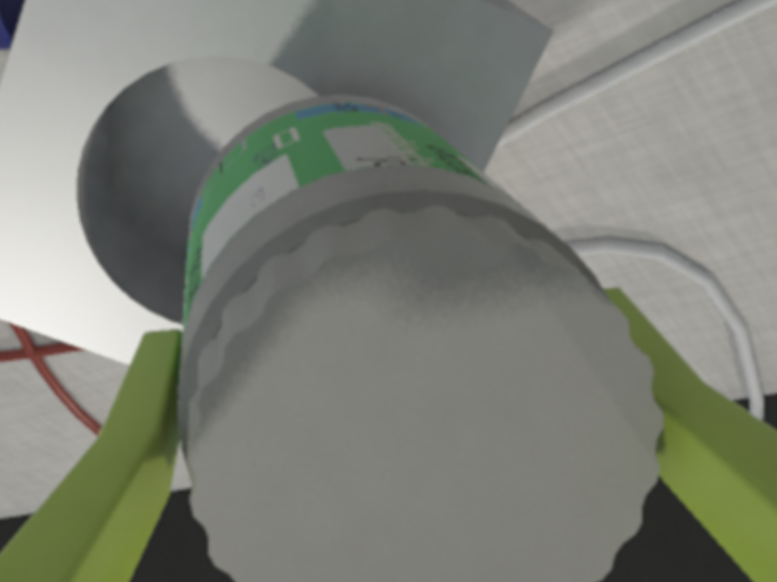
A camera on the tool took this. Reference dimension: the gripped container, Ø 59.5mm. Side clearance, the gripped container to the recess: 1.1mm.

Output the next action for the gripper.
Tilt the gripped container's rear end 4 degrees left and 4 degrees away from the camera, pivoting on its leading end. Shift the gripped container 24.3 mm left and 3.2 mm toward the camera. Then slide it straight in.
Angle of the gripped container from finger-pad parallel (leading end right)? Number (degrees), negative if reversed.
-5
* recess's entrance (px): [219, 200]
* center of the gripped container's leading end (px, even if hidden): [333, 238]
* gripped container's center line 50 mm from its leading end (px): [369, 324]
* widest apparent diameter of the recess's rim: 288 px
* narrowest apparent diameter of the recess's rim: 272 px
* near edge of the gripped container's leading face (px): [342, 103]
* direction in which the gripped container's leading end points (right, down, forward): [-0.07, -0.32, 0.95]
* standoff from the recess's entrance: 10.8 mm
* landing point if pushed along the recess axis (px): [331, 221]
